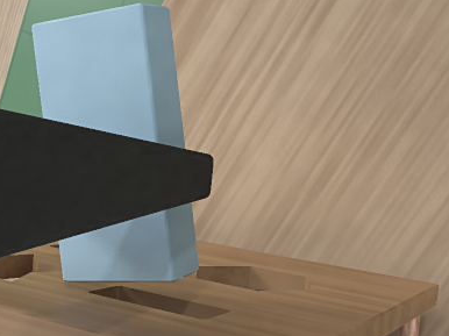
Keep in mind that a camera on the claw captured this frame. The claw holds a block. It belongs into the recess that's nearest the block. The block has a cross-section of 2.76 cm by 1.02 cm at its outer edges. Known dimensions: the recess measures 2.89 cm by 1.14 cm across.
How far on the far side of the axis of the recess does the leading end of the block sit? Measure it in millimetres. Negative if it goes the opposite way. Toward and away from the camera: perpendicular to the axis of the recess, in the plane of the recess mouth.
+0.8
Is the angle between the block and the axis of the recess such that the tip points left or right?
Right
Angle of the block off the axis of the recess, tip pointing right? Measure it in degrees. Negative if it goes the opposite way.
+12
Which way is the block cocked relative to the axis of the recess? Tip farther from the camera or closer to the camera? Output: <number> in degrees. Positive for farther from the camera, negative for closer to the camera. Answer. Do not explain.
0
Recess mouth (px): (158, 301)
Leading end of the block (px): (130, 276)
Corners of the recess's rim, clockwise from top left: (85, 292), (119, 285), (232, 311), (204, 320)
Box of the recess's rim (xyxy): [85, 285, 232, 320]
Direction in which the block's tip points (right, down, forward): [0.11, 0.99, 0.06]
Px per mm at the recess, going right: 4.9
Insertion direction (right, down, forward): [-0.11, 0.99, 0.03]
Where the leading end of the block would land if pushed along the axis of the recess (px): (128, 298)
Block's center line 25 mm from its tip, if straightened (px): (143, 156)
